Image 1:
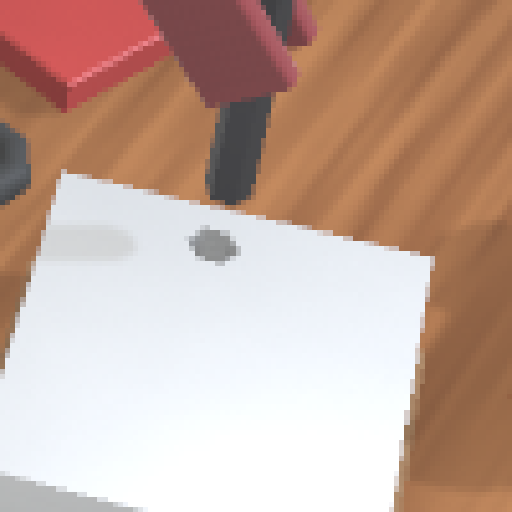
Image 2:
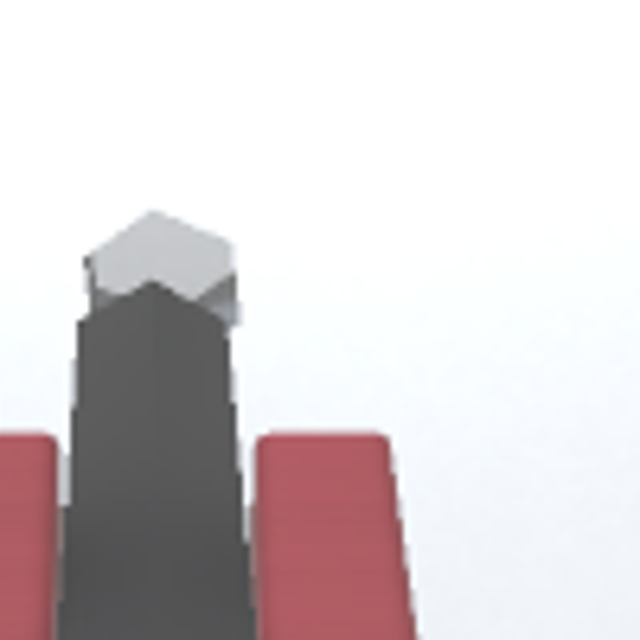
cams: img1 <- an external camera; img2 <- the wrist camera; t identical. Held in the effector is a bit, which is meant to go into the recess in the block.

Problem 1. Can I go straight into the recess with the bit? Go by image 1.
No. Twist the bit 7 deg counterclockwise, as seen from its tail end. Then push it straight in.
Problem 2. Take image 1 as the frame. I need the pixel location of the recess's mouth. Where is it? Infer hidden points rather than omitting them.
(213, 245)
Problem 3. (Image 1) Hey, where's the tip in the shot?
(227, 191)
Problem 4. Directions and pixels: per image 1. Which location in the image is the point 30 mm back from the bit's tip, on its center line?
(259, 43)
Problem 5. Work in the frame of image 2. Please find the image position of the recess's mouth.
(162, 290)
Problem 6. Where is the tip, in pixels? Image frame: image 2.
(152, 358)
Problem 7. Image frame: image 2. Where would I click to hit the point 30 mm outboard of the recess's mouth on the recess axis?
(168, 515)
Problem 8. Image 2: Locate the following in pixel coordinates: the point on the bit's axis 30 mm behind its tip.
(156, 624)
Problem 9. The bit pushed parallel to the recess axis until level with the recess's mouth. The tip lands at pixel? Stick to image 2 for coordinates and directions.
(151, 284)
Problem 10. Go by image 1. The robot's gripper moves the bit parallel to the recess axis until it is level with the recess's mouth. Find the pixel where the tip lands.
(216, 244)
